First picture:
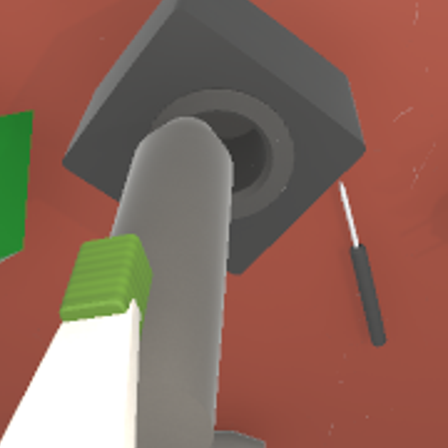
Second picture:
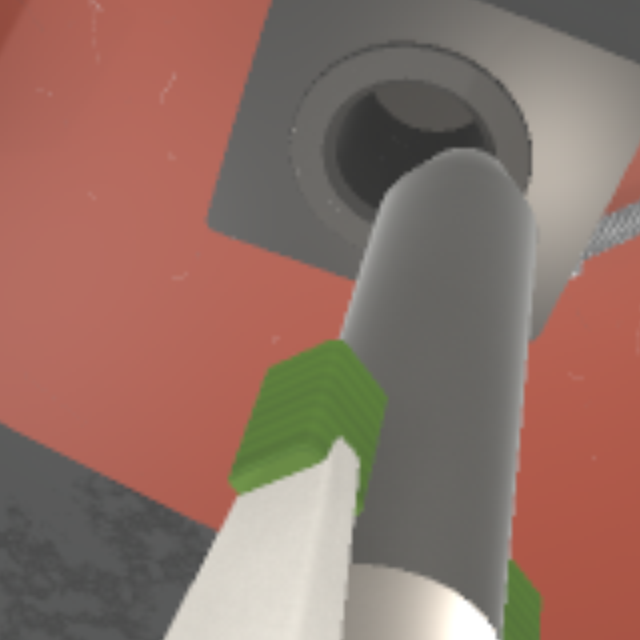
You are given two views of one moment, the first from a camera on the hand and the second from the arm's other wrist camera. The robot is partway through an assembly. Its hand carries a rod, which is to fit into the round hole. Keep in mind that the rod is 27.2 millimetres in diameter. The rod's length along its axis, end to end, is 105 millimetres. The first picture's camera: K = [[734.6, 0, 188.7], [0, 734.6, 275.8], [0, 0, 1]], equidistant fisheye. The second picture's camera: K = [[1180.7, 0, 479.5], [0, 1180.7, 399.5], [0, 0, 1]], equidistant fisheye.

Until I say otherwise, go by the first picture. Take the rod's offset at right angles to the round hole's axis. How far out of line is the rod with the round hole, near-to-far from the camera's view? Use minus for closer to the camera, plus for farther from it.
-5.5 mm
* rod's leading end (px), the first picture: (187, 141)
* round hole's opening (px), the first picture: (219, 158)
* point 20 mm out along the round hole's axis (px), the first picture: (215, 194)
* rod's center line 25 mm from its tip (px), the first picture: (179, 186)
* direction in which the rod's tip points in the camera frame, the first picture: [0.08, -0.62, 0.78]
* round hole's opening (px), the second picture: (408, 159)
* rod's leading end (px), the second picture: (465, 186)
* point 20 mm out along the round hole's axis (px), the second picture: (393, 214)
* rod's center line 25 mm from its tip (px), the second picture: (451, 260)
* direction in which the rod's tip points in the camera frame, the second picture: [0.08, -0.62, 0.78]
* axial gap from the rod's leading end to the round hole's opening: 2.3 mm
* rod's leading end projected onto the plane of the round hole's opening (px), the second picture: (466, 180)
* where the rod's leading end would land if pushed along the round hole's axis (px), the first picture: (188, 137)
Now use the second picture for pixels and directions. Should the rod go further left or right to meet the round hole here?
left
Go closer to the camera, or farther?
Closer.
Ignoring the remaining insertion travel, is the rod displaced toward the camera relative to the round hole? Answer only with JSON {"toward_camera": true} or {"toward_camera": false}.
{"toward_camera": false}
